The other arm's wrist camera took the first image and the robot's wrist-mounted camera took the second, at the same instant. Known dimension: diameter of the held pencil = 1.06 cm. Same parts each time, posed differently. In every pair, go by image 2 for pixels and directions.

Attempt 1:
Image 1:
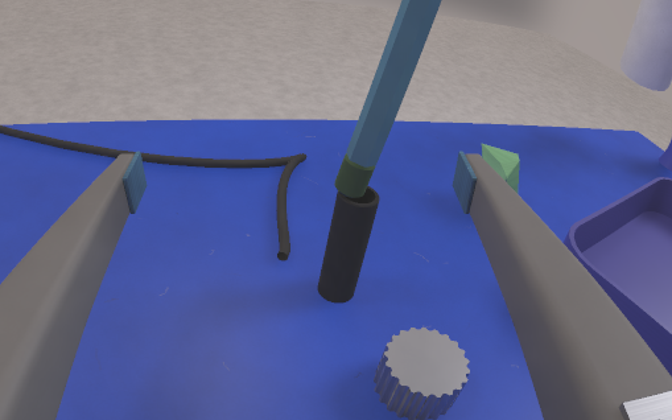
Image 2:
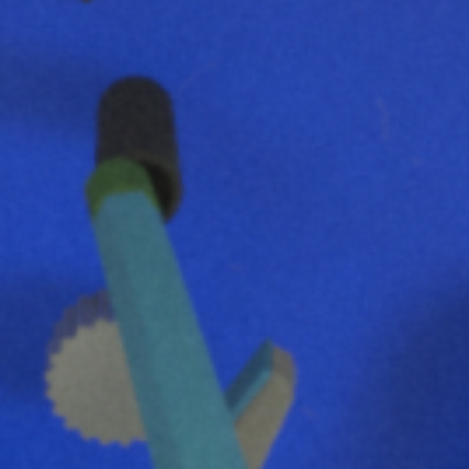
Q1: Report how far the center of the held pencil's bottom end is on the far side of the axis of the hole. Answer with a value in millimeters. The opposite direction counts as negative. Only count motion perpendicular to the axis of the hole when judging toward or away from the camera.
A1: -2

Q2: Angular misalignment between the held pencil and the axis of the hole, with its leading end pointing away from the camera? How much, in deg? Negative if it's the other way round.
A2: -4.8

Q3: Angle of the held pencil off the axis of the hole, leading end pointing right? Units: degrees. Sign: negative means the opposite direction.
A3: -7.0

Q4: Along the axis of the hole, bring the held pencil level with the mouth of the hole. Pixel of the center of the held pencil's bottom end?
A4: (116, 183)

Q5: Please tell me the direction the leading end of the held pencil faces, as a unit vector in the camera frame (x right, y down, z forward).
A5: [-0.19, -0.66, 0.73]

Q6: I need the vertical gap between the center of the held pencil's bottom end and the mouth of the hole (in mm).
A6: 1

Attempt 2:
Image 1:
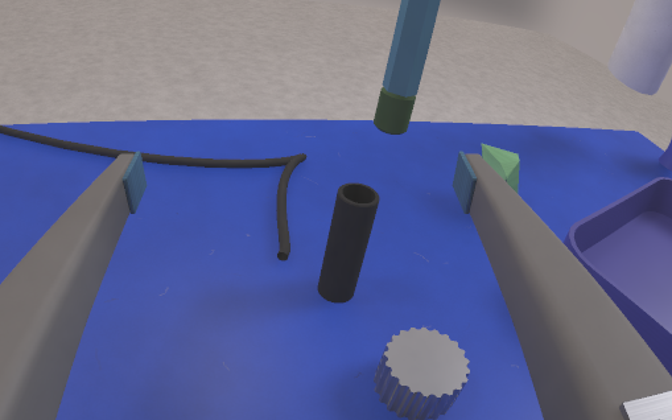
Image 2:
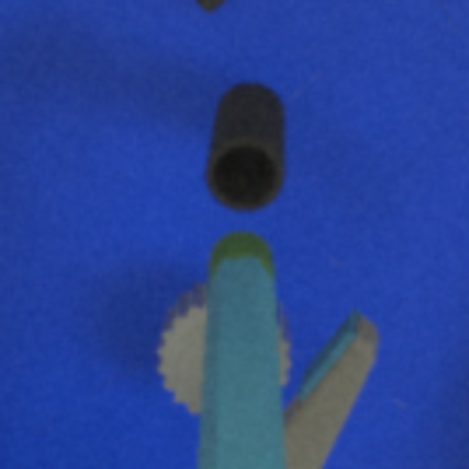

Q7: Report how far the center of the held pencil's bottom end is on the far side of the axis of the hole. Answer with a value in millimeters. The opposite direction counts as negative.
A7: 6

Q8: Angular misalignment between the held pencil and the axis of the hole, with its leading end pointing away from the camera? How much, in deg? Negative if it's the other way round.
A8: 0.0

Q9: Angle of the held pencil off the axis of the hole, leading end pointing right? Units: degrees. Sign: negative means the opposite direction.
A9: -1.6

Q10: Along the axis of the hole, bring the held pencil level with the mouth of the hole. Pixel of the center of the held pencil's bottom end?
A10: (245, 207)

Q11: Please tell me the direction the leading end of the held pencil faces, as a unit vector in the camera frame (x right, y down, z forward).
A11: [0.00, -0.56, 0.83]

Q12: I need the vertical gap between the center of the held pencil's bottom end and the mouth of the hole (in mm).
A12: 28

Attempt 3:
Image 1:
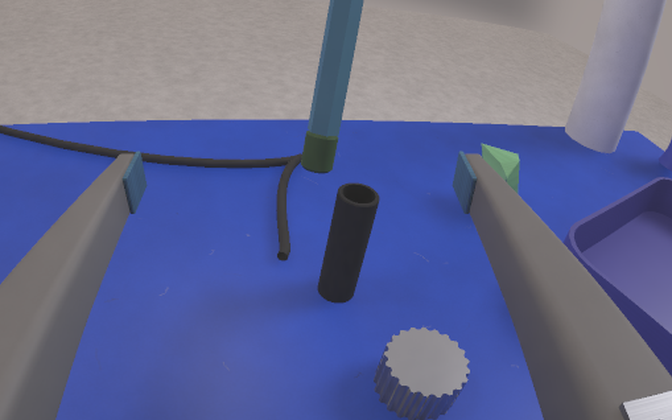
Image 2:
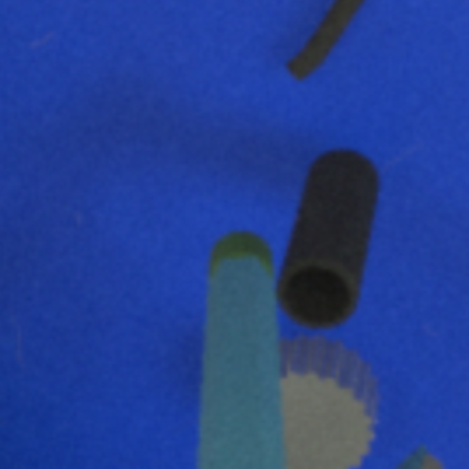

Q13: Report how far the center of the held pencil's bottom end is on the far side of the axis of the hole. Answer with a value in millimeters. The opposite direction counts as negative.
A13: -7

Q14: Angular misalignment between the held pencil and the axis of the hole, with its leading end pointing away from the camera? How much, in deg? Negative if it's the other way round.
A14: 11.2

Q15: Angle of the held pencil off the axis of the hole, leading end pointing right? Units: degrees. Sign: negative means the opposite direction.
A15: -6.7

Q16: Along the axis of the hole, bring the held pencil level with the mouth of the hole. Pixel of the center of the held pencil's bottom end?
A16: (247, 239)

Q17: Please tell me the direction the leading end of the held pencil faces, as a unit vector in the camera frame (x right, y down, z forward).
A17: [0.00, -0.56, 0.83]

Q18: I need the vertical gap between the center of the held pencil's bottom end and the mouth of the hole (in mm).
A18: 7

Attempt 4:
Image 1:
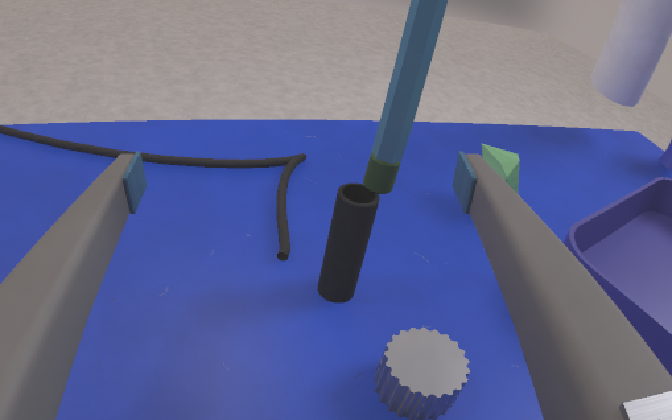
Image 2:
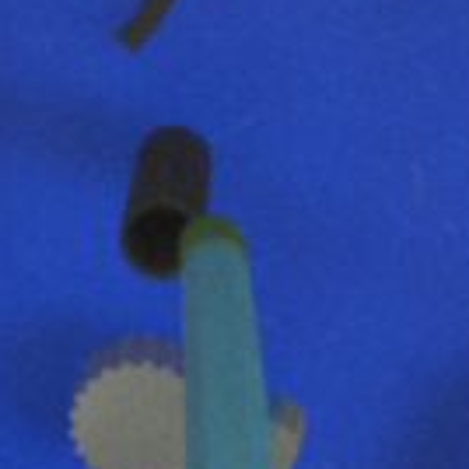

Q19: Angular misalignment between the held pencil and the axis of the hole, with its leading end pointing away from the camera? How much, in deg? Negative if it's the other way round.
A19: -0.6

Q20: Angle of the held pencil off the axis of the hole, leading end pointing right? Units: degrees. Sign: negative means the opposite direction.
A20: -2.8

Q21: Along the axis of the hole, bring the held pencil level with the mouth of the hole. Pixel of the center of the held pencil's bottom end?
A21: (212, 241)

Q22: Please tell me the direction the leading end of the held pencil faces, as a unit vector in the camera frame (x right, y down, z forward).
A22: [-0.05, -0.58, 0.81]

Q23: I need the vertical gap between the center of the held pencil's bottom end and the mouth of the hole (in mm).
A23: 0

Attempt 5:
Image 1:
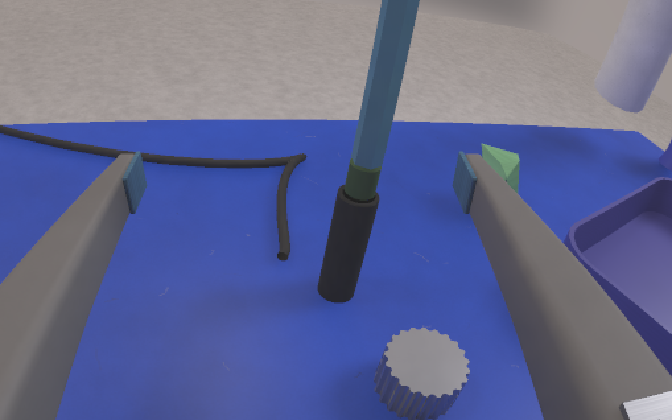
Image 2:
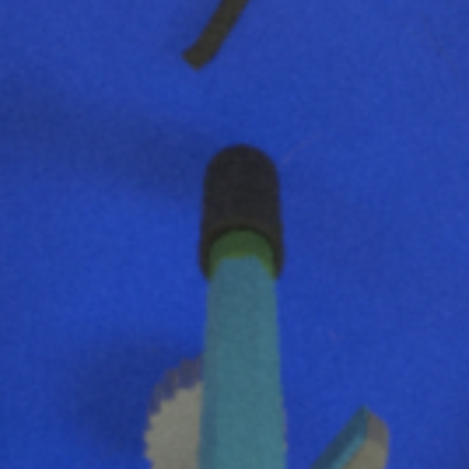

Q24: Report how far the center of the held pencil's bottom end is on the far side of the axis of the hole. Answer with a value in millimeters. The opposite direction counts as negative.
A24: 0

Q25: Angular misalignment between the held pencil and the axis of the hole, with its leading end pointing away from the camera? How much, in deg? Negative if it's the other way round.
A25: 0.0

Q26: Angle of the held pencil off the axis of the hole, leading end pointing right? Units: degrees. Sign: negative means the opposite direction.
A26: 0.0

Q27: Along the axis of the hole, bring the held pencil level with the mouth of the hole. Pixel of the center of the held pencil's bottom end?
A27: (241, 258)

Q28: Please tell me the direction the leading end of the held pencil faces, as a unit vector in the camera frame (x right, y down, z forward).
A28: [0.00, -0.56, 0.83]

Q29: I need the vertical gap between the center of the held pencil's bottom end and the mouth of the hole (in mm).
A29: 0

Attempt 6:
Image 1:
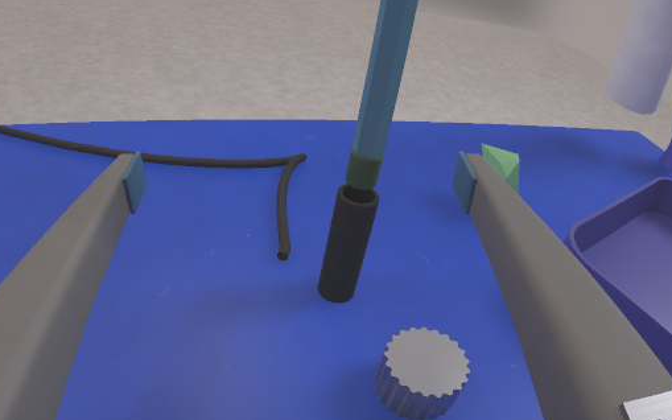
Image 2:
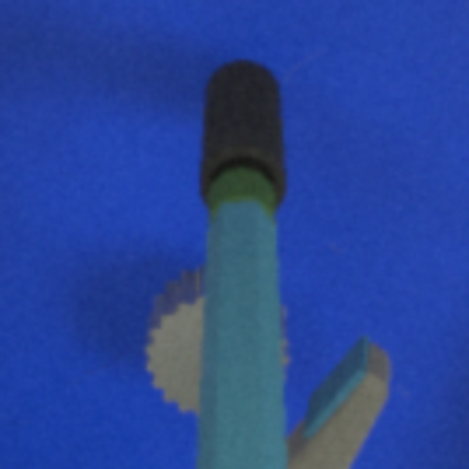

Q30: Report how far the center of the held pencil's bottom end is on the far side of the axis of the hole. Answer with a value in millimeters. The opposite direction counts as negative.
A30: 0

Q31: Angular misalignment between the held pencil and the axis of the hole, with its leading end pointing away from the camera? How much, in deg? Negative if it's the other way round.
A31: 0.0

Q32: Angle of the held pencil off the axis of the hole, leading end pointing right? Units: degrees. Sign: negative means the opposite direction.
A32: 0.0

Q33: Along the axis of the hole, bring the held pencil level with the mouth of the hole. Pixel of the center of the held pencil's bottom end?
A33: (241, 186)

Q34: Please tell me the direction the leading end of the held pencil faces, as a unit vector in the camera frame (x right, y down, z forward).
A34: [0.00, -0.65, 0.76]

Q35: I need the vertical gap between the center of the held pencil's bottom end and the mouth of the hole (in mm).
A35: 4
